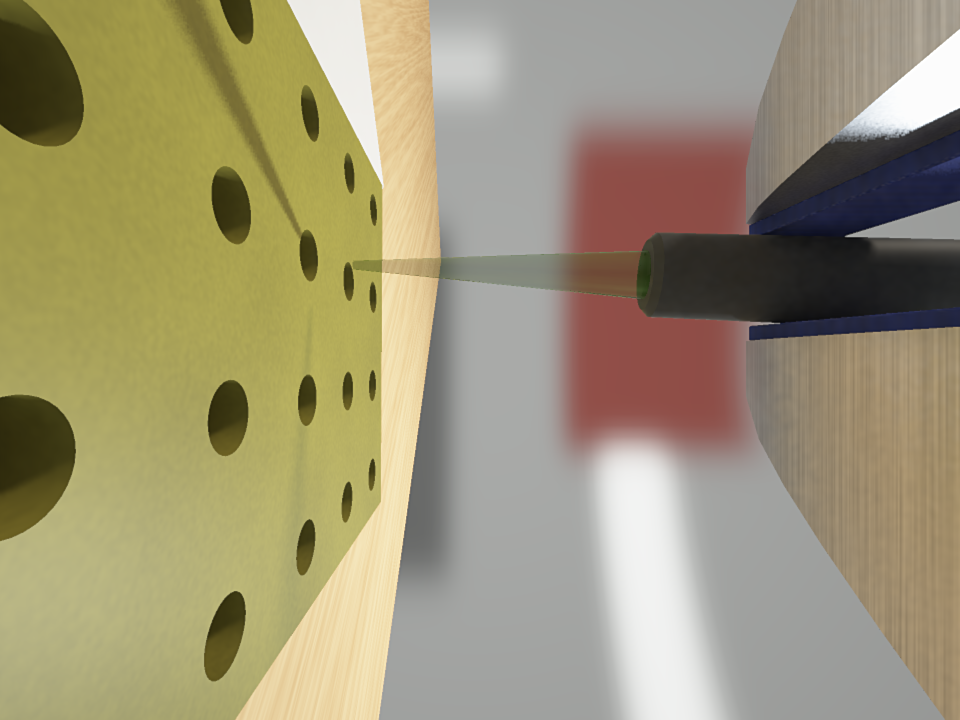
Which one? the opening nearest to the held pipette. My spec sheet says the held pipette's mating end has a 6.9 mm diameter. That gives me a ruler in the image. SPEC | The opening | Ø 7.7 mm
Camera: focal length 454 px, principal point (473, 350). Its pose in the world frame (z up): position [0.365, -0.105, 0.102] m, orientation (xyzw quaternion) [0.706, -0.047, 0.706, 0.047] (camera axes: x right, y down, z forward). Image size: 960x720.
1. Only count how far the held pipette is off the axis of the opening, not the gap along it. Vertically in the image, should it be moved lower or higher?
Higher
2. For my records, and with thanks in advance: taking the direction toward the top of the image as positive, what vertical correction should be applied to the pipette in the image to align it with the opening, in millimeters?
+1.4 mm
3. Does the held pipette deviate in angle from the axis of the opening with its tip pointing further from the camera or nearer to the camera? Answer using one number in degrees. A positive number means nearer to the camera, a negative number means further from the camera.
-8
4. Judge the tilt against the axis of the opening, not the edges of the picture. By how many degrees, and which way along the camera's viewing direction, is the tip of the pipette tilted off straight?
8° away from the camera
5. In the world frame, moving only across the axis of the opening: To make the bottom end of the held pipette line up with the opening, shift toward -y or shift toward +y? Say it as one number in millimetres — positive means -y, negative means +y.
-1.3
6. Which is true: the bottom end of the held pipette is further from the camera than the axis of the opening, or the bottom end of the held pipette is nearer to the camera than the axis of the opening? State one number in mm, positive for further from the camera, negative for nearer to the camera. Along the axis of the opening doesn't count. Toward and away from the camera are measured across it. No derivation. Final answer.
1.2
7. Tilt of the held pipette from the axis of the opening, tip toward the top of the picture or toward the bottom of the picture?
up
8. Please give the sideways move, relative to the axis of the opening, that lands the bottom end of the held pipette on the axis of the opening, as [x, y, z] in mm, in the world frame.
[-1.2, 1.3, 0.0]
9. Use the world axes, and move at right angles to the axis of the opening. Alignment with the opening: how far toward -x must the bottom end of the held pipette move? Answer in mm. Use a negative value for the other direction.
1.2
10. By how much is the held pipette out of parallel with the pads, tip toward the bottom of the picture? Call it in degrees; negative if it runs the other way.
-3
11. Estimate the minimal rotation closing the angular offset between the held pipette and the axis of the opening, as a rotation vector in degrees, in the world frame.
[-2, 8, 0]
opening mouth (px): (309, 255)
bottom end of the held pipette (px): (354, 265)
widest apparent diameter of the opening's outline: 52 px
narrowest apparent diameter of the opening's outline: 18 px
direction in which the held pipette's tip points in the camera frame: [-0.99, -0.06, 0.12]
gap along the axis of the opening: 6.5 mm
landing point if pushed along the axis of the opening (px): (312, 265)
